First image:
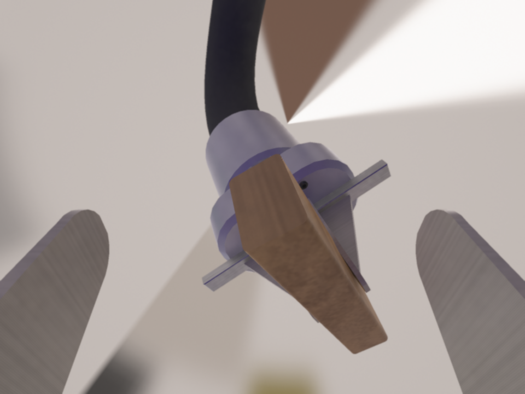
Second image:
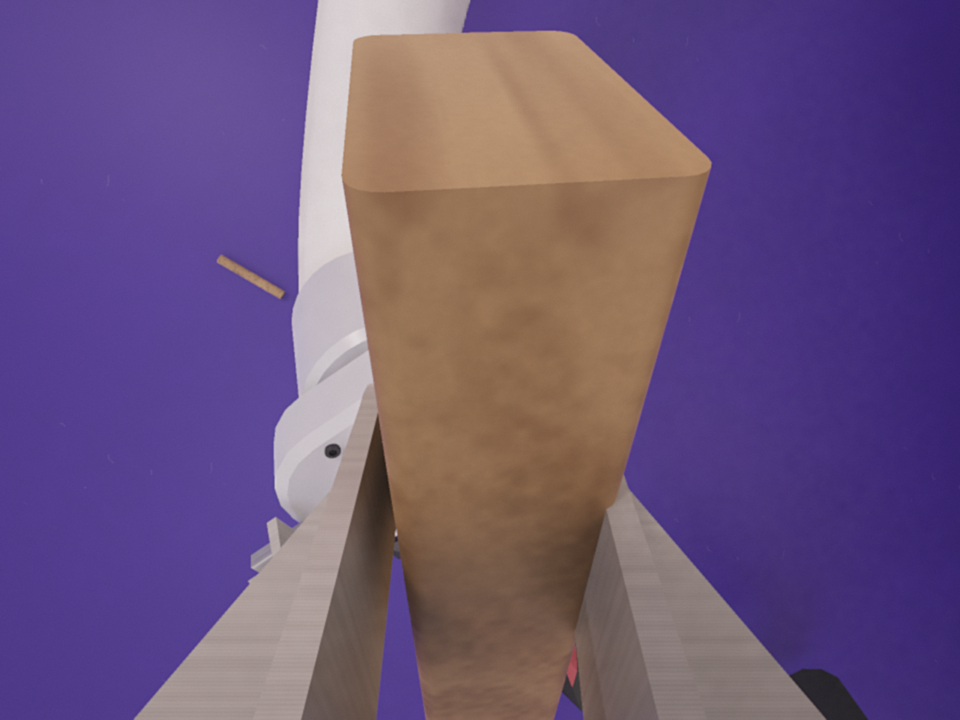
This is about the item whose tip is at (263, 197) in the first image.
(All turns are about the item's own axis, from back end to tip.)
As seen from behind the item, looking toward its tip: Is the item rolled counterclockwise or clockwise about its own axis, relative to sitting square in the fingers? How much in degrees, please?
counterclockwise, 8°
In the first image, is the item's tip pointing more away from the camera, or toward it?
toward
